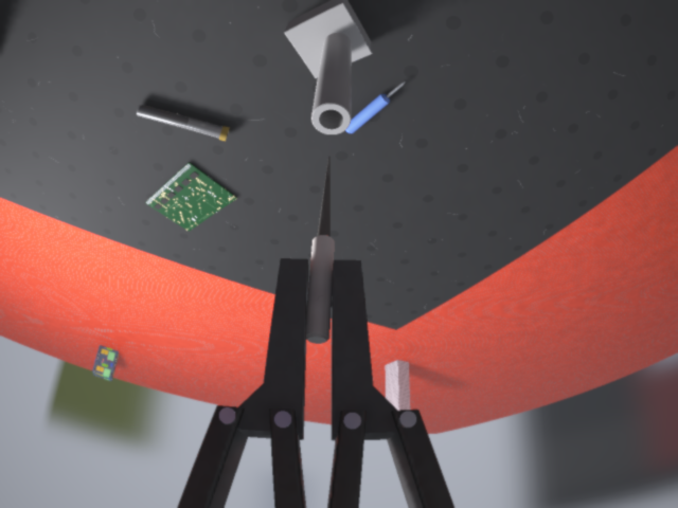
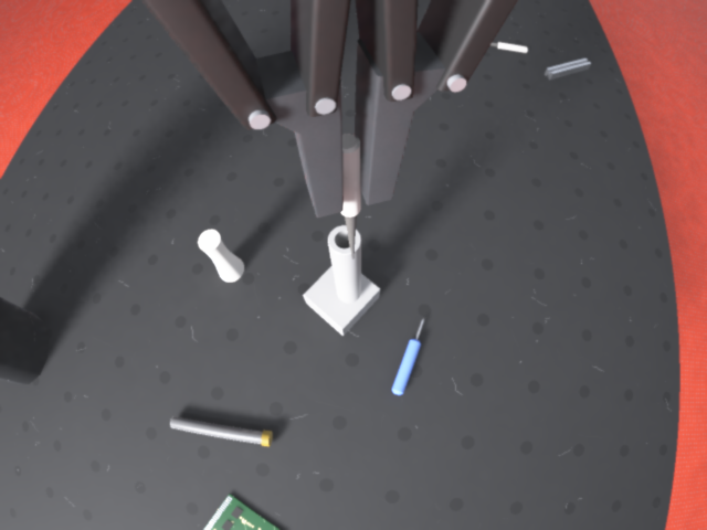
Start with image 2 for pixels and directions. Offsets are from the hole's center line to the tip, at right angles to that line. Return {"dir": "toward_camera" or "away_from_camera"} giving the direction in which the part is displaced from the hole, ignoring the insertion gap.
{"dir": "toward_camera"}

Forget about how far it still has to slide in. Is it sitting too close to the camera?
Yes

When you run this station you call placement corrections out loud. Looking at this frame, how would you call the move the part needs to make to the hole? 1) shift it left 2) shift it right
1
